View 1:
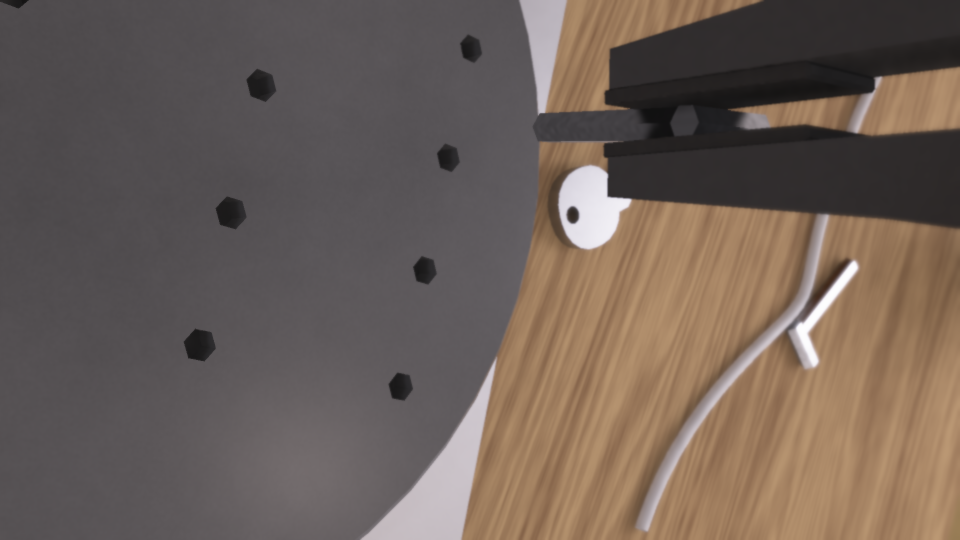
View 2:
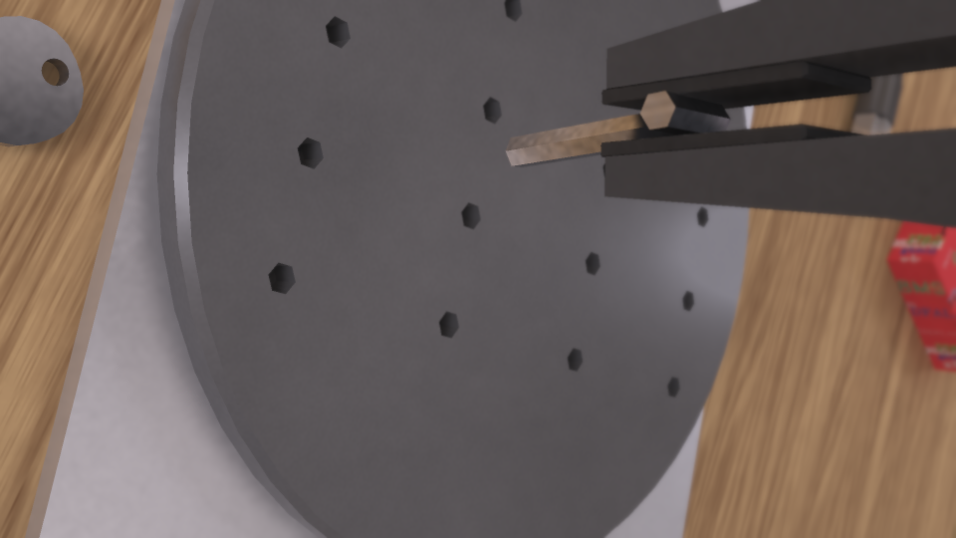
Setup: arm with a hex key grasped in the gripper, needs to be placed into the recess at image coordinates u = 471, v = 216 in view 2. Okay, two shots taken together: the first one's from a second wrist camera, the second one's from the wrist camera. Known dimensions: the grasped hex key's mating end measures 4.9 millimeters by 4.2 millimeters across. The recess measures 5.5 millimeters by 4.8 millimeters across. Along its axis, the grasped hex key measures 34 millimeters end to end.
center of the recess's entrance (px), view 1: [261, 85]
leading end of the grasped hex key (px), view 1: [544, 127]
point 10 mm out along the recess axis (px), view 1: [289, 76]
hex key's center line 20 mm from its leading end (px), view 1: [634, 125]
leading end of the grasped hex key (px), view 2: [514, 152]
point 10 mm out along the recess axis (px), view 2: [507, 216]
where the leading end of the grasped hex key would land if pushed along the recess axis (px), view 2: [357, 162]
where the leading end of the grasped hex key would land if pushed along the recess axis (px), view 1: [404, 149]

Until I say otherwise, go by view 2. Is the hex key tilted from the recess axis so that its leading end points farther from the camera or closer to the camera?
closer

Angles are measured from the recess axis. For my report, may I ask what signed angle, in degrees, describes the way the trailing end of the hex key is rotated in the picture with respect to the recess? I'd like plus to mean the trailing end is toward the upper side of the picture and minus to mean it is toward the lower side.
+5°

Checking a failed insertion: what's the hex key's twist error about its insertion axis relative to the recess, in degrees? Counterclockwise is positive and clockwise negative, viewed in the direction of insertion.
14°

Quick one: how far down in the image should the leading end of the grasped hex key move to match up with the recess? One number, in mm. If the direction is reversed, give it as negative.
10

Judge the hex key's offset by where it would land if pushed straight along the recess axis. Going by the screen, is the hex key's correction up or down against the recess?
The correction is down on the screen.

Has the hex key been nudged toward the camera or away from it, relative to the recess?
Toward it

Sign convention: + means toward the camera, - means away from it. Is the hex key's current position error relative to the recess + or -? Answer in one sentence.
The error is +.

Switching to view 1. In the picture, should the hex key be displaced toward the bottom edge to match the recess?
No
